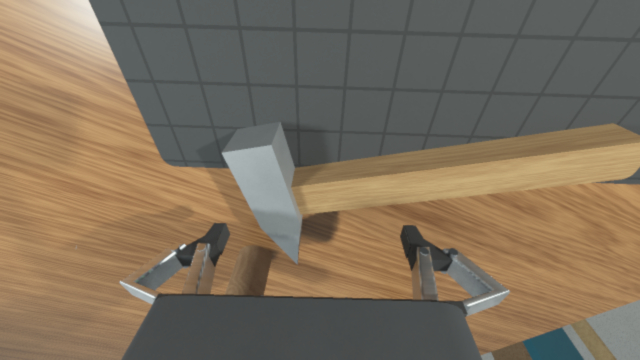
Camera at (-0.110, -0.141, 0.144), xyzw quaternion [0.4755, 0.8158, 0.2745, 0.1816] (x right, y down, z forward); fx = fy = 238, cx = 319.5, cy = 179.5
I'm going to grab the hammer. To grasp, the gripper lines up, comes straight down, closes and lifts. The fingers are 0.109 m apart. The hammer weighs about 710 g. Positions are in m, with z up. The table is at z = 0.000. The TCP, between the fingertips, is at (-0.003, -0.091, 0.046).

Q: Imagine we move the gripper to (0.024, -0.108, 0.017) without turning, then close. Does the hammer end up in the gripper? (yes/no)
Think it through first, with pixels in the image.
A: Open fingertips: (210, 212) and (350, 213)
Their height above the table: 0.017 m
Way in: clear.
The fingers overlap it by 0.013 m from their tips.
Width at the pads: 0.030 m
Once gripped, the pads press on it about 5° from head-on.
Weight: about 710 g
Center of mass: (292, 190), 0.021 m horizontally from the middle of where it's gripped
The pads can hold that.
Answer: yes

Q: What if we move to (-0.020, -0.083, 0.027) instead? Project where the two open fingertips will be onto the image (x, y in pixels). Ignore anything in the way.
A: (256, 197) and (421, 198)

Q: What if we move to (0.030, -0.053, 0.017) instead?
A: (272, 239) and (401, 241)

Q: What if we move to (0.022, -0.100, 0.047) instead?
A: (204, 246) and (365, 249)

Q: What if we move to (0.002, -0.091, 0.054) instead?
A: (221, 243) and (397, 246)

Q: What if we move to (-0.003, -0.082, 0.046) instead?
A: (241, 233) and (412, 235)

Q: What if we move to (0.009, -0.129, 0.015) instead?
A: (186, 187) and (337, 188)

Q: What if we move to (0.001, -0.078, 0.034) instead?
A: (250, 225) and (407, 227)
